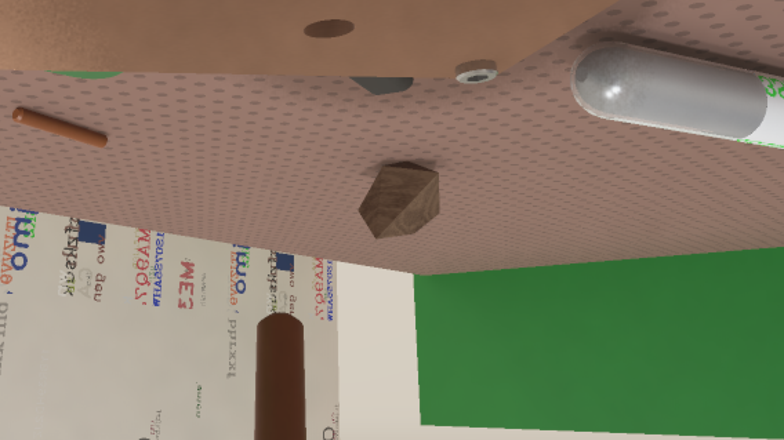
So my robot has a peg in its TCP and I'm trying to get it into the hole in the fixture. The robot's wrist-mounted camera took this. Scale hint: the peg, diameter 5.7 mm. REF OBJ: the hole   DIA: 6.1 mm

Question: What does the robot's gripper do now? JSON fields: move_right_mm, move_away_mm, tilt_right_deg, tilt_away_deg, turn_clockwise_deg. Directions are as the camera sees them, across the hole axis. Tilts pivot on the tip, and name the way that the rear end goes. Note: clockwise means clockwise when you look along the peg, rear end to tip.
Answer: {"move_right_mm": 8.8, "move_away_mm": -15.0, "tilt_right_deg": 2, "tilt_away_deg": 31, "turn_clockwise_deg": 0}

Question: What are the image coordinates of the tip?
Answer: [280, 320]

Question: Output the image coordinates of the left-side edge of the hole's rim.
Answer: [303, 31]

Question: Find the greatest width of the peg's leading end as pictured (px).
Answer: 30

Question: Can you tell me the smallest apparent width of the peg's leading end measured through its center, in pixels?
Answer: 17

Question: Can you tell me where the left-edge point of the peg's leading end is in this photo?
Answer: [265, 321]

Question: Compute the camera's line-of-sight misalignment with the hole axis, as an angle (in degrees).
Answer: 70

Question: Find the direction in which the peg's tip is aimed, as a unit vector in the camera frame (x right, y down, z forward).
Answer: [0.00, -0.63, 0.78]

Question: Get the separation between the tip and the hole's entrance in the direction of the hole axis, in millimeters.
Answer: 31.8

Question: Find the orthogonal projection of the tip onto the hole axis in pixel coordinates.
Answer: [357, 309]

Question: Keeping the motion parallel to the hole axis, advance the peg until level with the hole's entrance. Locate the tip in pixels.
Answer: [262, 73]

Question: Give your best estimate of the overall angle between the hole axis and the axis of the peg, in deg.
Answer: 32
